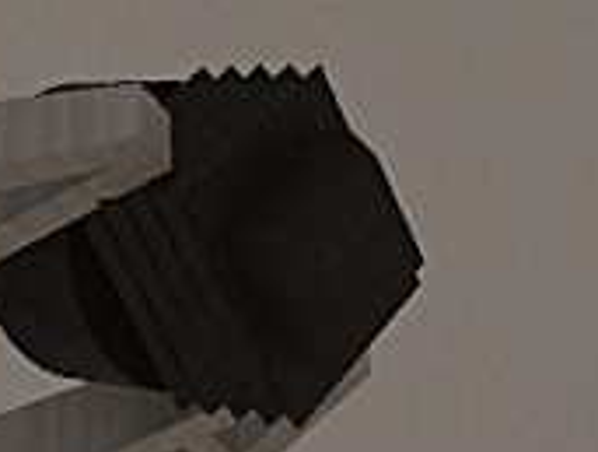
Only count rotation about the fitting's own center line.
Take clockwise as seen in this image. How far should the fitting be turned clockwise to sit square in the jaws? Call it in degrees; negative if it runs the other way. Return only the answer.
-18.8
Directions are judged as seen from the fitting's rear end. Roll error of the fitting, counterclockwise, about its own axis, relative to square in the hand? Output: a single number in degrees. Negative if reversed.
18.8
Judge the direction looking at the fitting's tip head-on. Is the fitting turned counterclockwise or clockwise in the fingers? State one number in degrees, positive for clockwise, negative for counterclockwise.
18.8
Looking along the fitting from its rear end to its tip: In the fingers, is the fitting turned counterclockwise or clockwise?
counterclockwise
